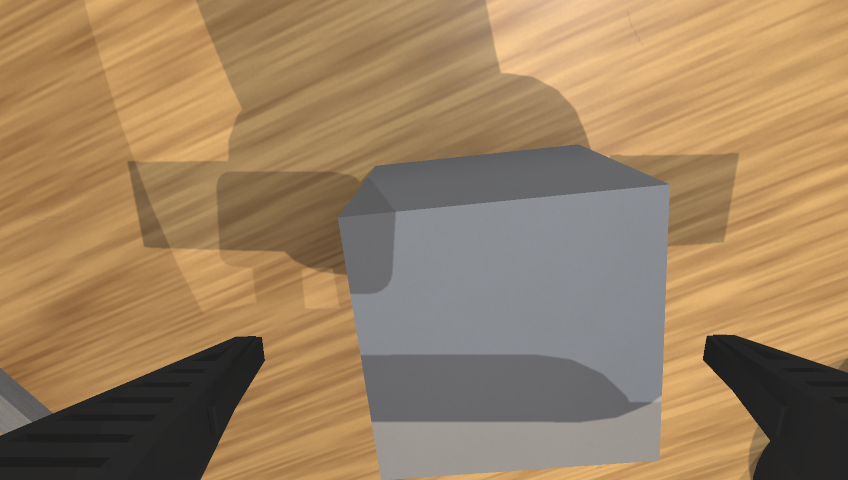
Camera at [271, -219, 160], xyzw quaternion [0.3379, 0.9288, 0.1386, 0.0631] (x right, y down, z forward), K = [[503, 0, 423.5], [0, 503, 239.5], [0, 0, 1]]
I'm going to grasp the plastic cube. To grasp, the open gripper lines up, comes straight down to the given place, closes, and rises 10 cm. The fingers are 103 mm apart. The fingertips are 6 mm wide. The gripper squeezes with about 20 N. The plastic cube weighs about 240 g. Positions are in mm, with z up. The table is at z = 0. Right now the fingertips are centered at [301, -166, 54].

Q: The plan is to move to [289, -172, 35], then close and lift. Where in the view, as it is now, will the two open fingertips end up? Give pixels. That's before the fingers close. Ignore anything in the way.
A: [303, 271] and [694, 268]

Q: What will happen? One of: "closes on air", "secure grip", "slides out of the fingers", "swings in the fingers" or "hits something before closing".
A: secure grip
